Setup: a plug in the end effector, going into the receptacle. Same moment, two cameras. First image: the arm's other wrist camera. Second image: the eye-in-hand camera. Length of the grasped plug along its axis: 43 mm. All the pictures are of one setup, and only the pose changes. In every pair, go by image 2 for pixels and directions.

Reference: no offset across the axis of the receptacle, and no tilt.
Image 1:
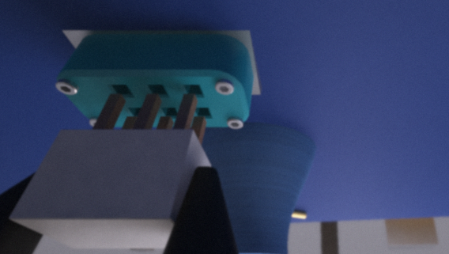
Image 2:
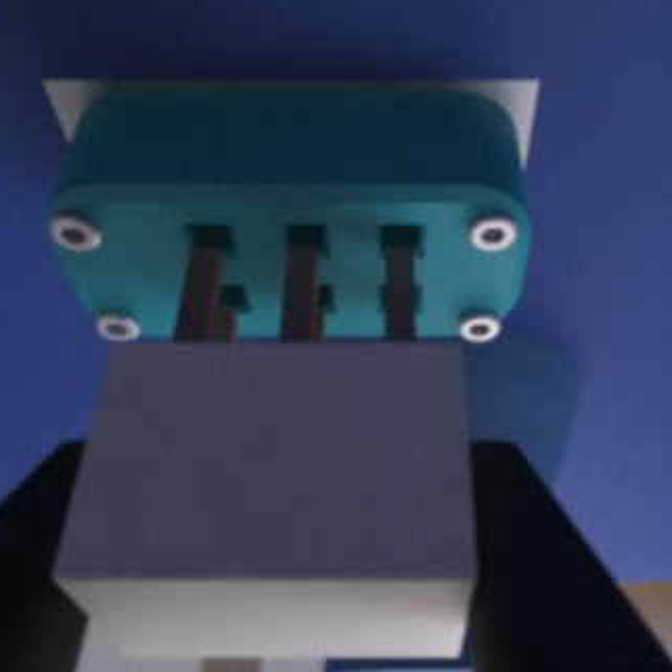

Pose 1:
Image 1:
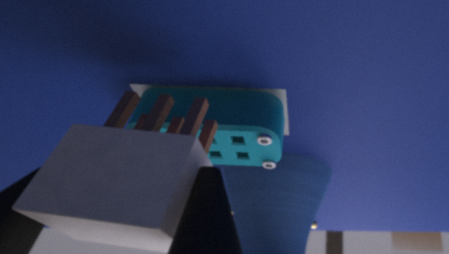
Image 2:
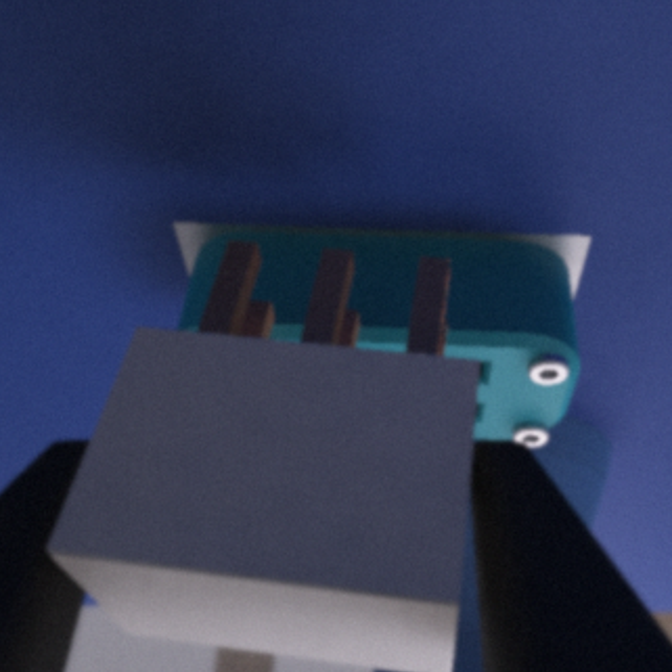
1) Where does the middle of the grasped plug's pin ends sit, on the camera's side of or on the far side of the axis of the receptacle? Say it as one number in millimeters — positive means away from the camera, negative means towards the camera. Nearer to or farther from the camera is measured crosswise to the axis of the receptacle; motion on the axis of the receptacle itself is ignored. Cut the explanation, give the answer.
-26

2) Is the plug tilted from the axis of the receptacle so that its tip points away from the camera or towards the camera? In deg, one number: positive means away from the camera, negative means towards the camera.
-1

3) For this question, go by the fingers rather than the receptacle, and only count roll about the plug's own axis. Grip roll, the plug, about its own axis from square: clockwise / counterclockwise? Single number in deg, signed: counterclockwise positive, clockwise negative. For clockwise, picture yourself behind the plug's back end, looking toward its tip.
2
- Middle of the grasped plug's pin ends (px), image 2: x=342, y=289

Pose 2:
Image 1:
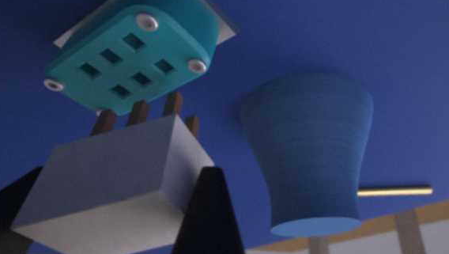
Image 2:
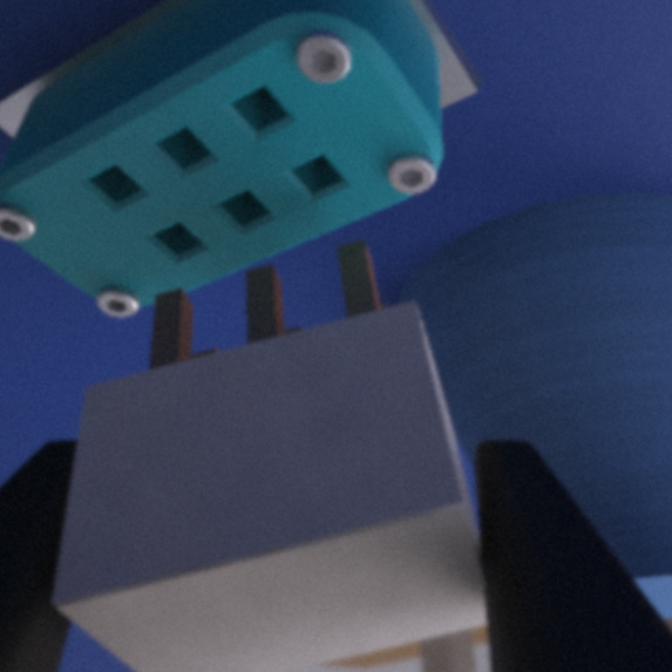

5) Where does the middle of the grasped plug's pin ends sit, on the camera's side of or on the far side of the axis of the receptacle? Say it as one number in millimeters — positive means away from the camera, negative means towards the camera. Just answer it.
10

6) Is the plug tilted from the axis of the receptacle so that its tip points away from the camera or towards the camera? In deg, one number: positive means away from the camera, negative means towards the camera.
8

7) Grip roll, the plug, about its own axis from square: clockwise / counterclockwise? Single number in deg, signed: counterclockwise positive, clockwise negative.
13
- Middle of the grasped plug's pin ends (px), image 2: x=278, y=308

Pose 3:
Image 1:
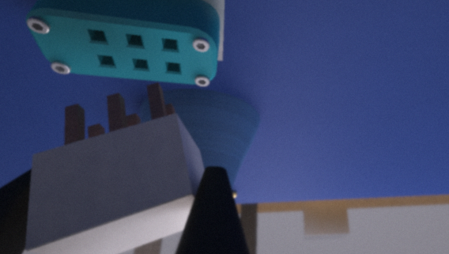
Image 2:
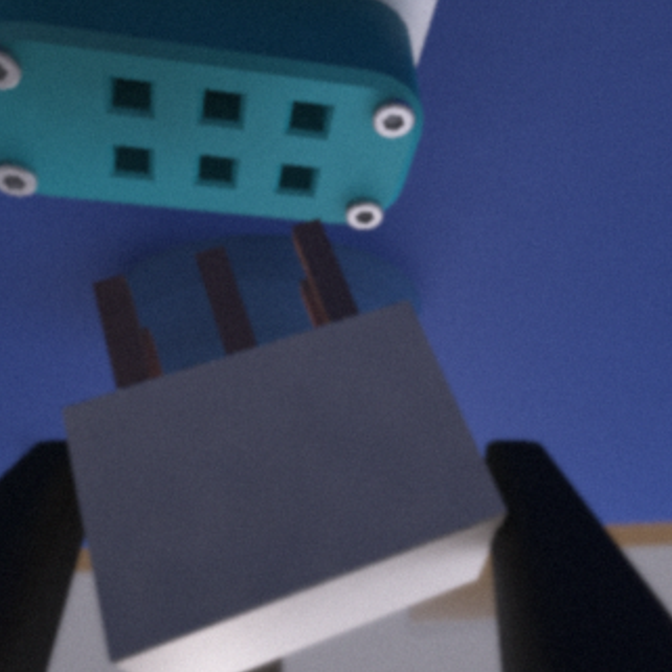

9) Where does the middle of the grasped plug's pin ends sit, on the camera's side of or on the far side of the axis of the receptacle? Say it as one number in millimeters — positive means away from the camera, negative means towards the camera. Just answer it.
2

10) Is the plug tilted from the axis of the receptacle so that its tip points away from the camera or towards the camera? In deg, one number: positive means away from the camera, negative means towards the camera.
-1

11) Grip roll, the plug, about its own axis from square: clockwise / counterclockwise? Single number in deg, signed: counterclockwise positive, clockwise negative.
-1
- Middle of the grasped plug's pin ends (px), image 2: x=219, y=285

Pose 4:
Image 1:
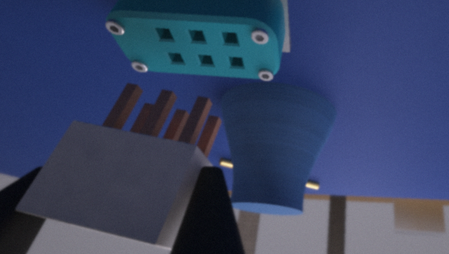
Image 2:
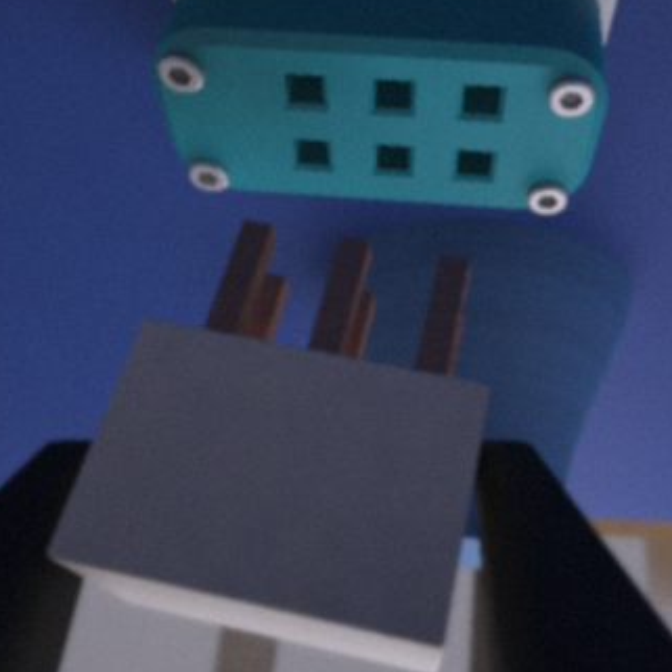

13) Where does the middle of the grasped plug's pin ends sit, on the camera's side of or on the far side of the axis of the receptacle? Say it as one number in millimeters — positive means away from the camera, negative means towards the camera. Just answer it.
2

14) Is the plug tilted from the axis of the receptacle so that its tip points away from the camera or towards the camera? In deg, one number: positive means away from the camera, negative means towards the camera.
-6

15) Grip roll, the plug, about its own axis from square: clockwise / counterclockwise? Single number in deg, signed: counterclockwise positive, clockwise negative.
1
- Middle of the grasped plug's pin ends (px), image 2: x=358, y=273

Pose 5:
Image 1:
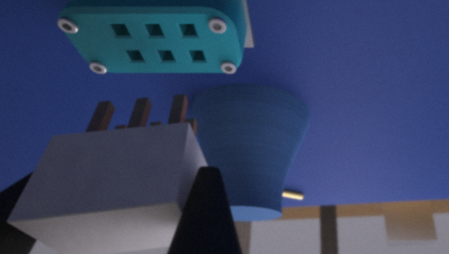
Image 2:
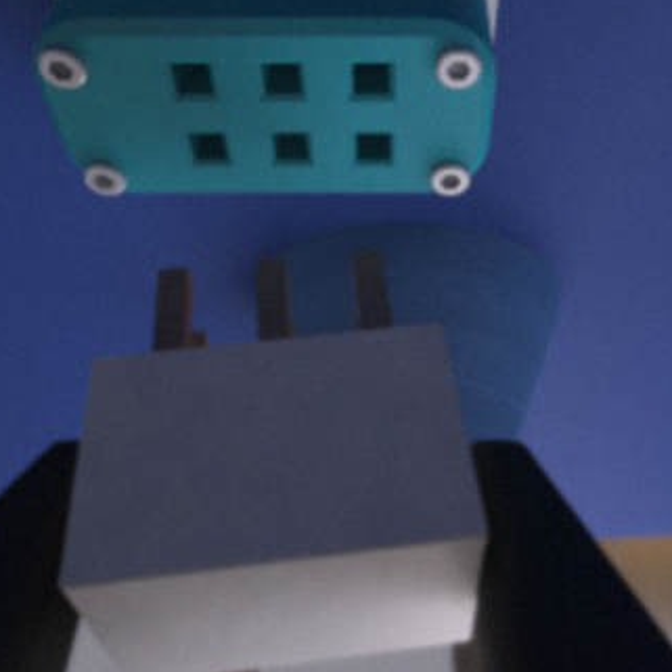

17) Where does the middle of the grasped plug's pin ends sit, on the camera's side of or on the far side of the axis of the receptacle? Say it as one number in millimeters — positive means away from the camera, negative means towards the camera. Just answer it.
11

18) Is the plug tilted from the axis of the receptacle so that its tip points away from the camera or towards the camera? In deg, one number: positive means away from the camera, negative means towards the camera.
6

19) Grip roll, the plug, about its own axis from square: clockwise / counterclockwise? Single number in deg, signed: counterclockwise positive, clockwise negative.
0
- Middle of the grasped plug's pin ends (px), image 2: x=277, y=301
